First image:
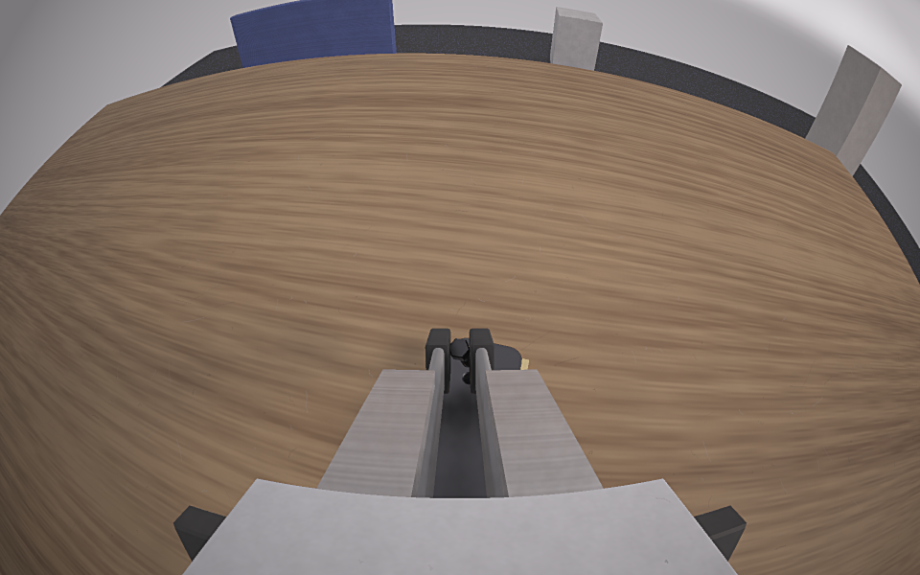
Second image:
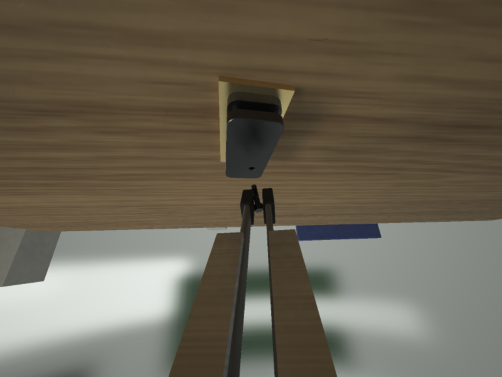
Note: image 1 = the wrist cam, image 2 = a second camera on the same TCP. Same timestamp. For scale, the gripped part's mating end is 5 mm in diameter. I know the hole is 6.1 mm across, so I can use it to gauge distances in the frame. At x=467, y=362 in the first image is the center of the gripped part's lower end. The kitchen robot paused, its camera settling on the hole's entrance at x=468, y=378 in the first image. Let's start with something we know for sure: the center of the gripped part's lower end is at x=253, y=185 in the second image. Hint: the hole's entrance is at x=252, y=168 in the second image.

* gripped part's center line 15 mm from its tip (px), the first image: x=462, y=354
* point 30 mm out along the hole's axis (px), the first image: x=470, y=351
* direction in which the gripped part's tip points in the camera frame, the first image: [0.16, 0.42, 0.89]
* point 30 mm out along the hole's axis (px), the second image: x=253, y=199
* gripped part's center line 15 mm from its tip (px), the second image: x=256, y=200
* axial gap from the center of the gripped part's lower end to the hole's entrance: 17 mm
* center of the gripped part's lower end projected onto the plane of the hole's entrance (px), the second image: x=253, y=168
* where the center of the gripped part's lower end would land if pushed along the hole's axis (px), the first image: x=467, y=376
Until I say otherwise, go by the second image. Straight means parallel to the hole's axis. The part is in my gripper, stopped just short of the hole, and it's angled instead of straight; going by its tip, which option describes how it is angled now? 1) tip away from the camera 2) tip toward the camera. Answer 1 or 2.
1
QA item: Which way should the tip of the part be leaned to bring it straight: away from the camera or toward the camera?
The tip should be leaned 12° toward the camera.
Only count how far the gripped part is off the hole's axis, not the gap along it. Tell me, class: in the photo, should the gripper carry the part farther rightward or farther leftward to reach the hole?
It should carry it farther leftward.
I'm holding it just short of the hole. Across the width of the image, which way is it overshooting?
To the right.
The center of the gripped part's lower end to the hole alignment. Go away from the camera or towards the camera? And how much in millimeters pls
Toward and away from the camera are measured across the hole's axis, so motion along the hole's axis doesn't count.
1 mm towards
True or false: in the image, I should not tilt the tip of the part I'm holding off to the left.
True
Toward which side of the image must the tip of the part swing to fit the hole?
Right
